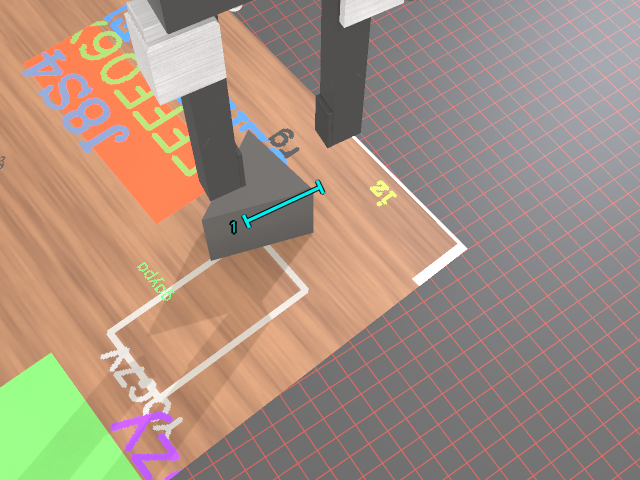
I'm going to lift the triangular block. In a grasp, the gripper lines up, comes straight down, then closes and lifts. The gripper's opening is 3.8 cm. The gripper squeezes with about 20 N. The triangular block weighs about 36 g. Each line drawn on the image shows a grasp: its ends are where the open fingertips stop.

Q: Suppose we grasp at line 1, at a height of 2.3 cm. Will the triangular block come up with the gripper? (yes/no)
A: no
